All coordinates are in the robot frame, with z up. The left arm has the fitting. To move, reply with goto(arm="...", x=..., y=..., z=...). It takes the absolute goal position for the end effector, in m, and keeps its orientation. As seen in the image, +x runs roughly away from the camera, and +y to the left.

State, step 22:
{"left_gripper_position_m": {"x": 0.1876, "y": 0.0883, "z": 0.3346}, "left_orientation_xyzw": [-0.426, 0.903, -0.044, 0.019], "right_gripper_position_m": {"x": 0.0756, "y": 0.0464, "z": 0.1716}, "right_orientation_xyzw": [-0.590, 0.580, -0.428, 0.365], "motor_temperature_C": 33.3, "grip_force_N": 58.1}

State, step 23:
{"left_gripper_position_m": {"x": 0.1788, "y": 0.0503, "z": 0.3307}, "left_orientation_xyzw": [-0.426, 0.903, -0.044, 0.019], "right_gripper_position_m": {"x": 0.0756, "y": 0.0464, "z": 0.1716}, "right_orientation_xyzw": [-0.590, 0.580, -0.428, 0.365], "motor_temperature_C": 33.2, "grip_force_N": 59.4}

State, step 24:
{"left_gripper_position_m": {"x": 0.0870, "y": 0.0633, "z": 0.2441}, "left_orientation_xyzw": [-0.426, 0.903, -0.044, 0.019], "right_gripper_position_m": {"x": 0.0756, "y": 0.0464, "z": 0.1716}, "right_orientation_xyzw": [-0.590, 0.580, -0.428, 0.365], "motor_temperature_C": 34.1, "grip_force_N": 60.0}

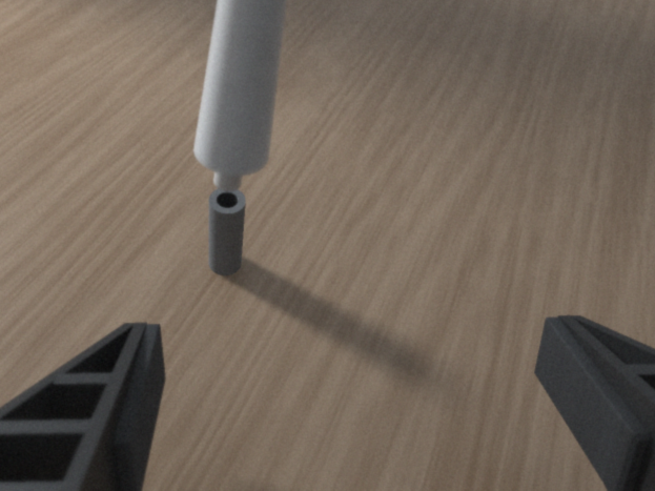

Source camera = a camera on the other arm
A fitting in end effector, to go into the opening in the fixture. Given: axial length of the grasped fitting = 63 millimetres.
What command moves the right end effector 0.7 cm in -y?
goto(arm="right", x=0.0756, y=0.0394, z=0.1716)
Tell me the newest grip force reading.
60.0 N
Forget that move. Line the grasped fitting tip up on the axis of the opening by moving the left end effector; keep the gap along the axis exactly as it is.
goto(arm="left", x=0.1111, y=0.0625, z=0.2441)
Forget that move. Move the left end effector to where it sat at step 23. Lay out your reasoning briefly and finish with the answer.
Now at {"x": 0.0870, "y": 0.0633, "z": 0.2441}
Move by {"x": 0.0918, "y": -0.0130, "z": 0.0866}
x: 0.0870 + 0.0918 = 0.1788
y: 0.0633 - 0.0130 = 0.0503
z: 0.2441 + 0.0866 = 0.3307
Answer: goto(arm="left", x=0.1788, y=0.0503, z=0.3307)
